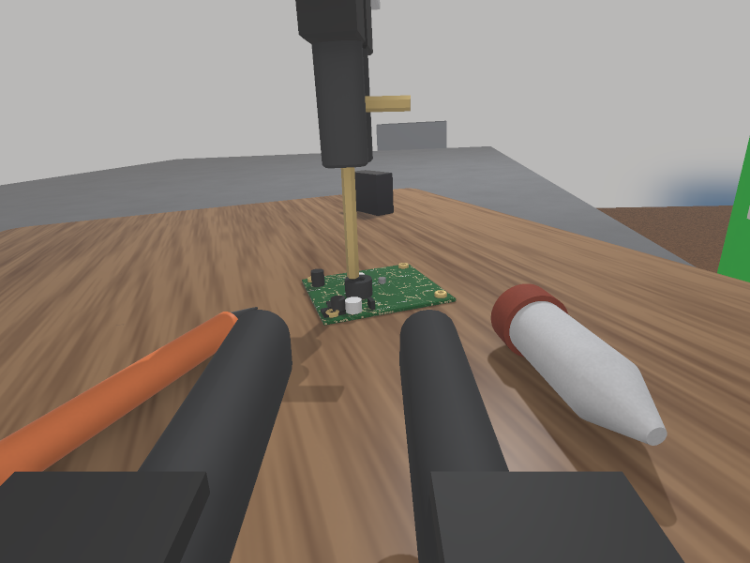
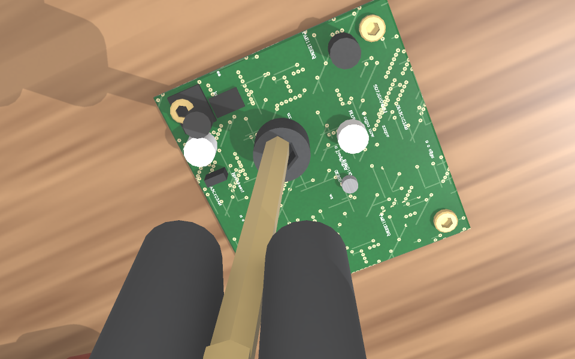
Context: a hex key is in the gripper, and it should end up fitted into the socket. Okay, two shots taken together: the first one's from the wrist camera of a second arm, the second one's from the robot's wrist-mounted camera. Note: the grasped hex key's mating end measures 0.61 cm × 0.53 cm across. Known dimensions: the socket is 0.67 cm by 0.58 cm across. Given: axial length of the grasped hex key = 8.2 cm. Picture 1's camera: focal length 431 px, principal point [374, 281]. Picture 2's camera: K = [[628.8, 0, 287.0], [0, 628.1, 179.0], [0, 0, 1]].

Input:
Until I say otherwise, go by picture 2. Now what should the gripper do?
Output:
Swing the hex key's tail end 3.5° to the right, pivoting on its tip. Turn it 23.6° anticlockwise, as seen from its tail end. Shift the hex key 1.0 mm to the right and 2.3 mm away from the viewer. Then slide it straight in.
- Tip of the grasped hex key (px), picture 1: [353, 277]
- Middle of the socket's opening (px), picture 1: [358, 278]
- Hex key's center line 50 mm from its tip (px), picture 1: [348, 174]
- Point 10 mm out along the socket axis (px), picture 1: [356, 259]
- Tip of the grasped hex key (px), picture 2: [277, 147]
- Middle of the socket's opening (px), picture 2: [281, 155]
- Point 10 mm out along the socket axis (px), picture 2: [281, 170]
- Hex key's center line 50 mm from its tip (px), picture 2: [253, 255]
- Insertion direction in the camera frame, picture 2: [0.00, -0.37, 0.93]
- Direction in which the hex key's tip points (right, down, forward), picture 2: [0.06, -0.39, 0.92]
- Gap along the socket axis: 1.3 mm
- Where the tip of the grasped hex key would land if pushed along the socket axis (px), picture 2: [277, 146]
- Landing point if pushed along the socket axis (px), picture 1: [353, 279]

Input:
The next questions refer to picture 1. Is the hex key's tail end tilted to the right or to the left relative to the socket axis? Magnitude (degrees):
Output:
Right, 1.1°

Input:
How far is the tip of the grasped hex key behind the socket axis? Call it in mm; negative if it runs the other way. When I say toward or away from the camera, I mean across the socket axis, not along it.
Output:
-0.5
